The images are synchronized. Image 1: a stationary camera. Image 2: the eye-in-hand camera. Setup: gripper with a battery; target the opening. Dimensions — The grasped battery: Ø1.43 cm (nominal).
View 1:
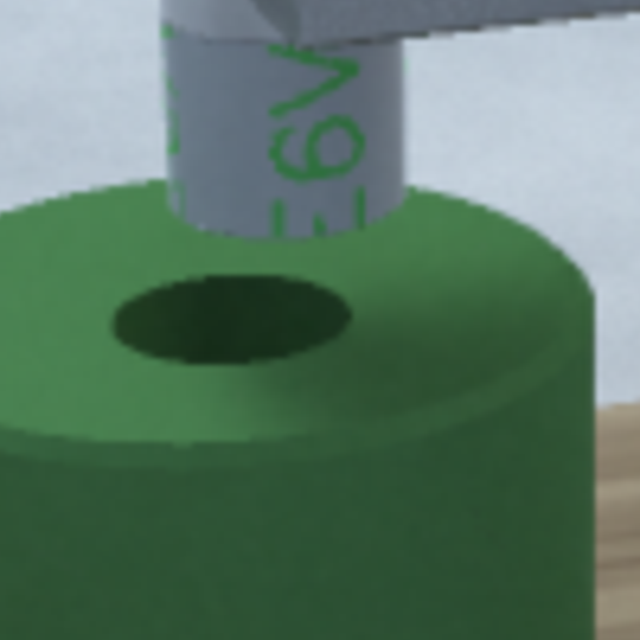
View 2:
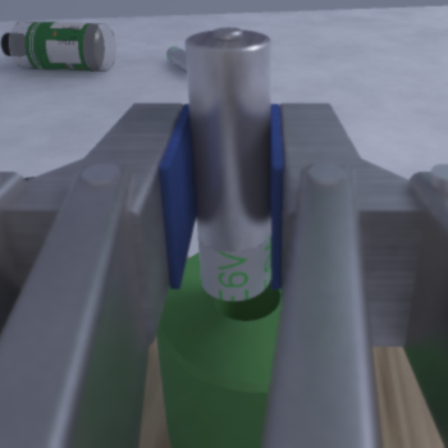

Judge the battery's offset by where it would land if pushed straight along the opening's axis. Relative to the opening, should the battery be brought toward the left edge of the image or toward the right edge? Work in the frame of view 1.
It should be brought toward the left edge.

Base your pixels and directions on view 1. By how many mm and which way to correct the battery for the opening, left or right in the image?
3.8 mm left

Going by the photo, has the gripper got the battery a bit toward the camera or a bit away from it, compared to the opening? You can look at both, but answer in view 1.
A bit toward the camera, 1.2 mm.

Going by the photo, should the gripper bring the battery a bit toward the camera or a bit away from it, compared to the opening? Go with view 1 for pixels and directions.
A bit away from the camera, 1.2 mm.

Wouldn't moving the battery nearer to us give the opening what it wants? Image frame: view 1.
No
